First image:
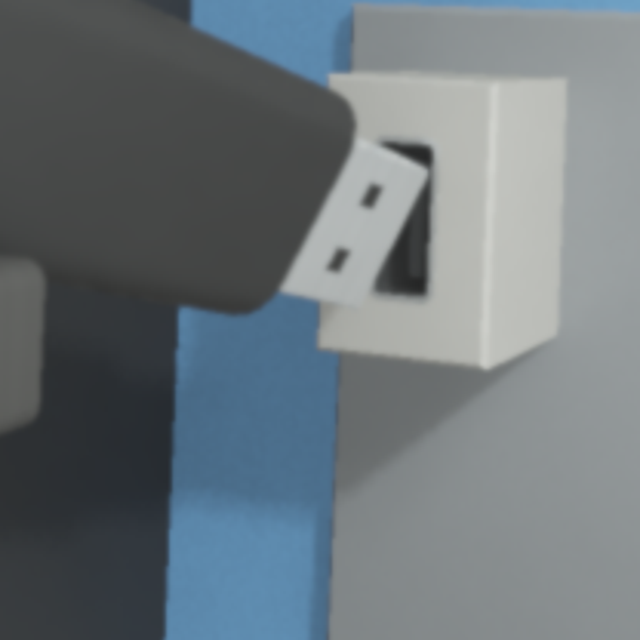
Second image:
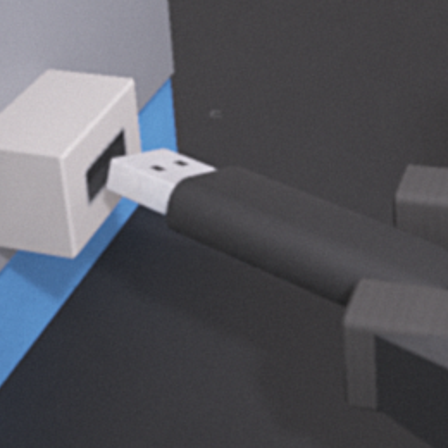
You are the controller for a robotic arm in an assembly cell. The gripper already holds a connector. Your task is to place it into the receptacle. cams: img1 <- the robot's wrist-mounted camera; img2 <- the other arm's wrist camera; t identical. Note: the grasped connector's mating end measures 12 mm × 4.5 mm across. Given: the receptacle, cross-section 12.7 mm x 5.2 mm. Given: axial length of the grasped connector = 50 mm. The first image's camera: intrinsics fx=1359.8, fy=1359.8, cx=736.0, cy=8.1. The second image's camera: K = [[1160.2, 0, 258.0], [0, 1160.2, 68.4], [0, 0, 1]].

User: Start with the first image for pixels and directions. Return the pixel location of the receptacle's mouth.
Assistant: (403, 219)
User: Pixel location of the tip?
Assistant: (375, 229)
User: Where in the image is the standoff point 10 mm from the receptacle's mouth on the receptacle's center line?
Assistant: (334, 234)
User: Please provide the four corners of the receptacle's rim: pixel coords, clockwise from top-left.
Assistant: (379, 141), (434, 144), (428, 298), (372, 292)
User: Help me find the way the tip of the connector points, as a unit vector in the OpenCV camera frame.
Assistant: [0.32, 0.32, 0.89]
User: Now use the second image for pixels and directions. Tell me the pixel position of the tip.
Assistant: (135, 168)
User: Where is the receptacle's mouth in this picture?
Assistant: (106, 165)
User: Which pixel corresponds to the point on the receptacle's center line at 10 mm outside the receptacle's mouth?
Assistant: (171, 174)
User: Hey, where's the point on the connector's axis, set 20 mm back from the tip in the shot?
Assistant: (250, 216)
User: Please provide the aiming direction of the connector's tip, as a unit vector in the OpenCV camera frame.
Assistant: [-0.82, -0.27, 0.51]
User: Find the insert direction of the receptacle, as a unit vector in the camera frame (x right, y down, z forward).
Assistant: [-0.95, -0.10, 0.30]
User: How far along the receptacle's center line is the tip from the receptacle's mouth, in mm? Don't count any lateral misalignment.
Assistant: 4.3 mm
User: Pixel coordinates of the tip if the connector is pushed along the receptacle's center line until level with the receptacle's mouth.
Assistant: (107, 164)
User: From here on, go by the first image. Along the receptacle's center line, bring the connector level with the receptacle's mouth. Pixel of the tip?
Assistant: (403, 222)
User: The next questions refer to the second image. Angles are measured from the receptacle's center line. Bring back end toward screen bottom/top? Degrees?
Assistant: Toward screen top, 12°
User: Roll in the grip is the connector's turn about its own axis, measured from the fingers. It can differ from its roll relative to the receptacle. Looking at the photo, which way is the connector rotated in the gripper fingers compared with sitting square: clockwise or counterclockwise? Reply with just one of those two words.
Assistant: clockwise
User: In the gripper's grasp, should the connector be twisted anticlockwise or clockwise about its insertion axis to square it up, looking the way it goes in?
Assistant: Anticlockwise
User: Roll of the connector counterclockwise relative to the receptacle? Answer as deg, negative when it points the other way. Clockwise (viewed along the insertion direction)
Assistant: -19
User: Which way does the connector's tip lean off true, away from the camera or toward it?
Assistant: Away
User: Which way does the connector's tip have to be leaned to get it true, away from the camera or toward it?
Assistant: Toward
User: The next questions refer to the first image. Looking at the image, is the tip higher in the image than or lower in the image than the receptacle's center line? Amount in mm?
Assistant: 0.3 mm lower
